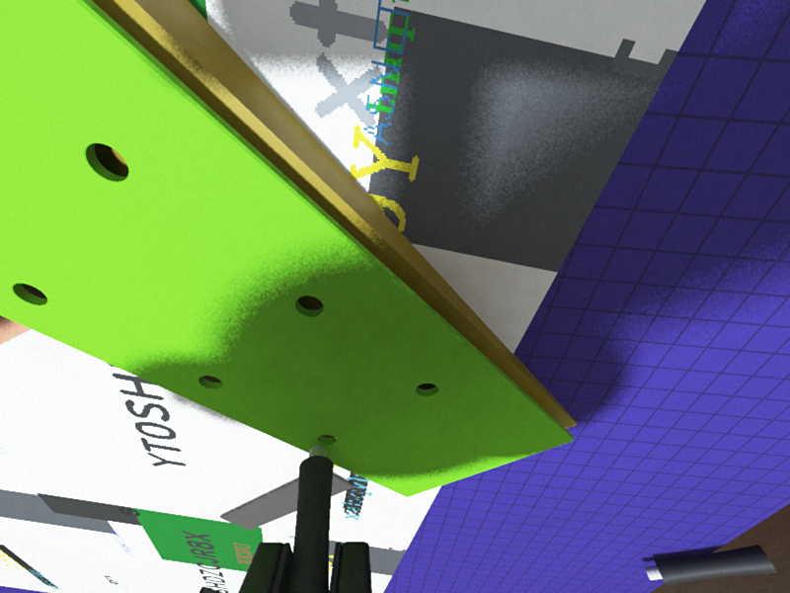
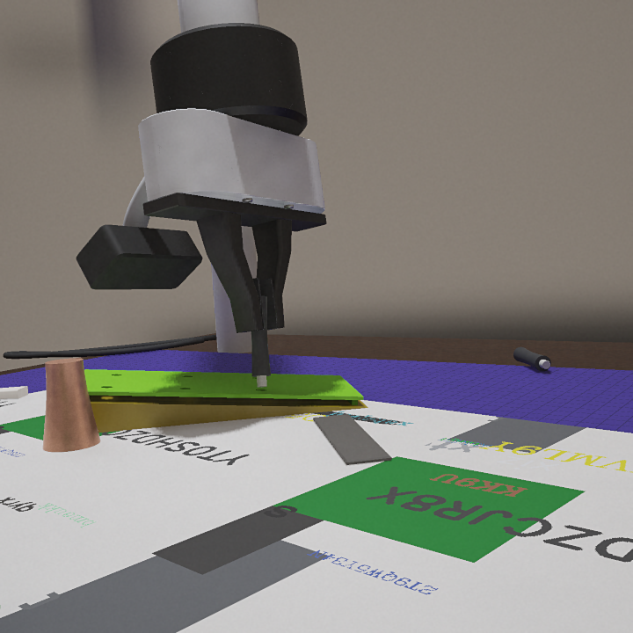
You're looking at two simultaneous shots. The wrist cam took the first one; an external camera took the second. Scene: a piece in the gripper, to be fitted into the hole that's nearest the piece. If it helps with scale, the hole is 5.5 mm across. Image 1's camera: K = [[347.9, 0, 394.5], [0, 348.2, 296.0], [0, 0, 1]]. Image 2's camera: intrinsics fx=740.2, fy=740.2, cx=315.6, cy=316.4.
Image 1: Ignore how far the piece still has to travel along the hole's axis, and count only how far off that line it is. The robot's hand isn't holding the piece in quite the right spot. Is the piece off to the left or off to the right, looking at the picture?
It's off to the left.

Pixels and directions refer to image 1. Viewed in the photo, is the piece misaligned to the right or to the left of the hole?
Left

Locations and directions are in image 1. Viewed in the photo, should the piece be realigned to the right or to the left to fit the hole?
Right

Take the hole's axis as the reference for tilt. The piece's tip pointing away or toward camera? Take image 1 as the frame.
away

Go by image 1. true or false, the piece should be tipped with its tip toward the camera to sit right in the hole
true

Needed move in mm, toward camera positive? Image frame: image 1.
3 mm

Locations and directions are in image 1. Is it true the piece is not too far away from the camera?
No

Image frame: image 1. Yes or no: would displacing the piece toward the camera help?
Yes

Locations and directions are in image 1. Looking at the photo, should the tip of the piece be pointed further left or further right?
It should be pointed further right.
